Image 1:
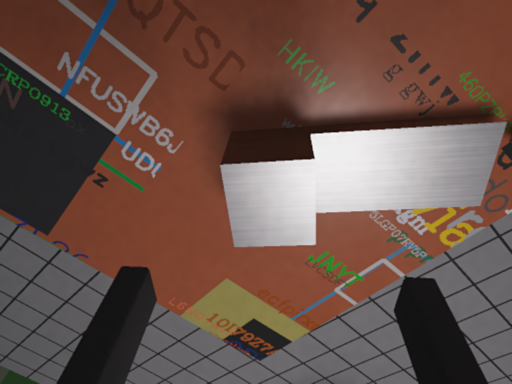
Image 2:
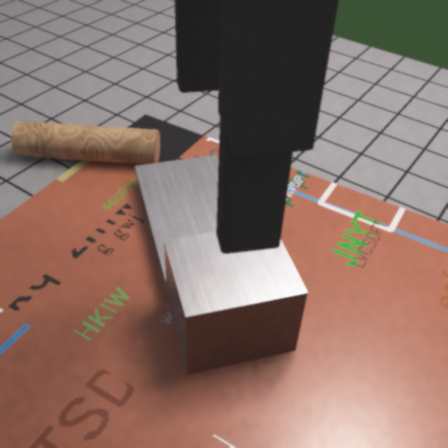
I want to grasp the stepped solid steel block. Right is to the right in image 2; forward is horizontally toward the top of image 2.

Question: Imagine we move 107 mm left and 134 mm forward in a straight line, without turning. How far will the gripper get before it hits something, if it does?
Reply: All the way
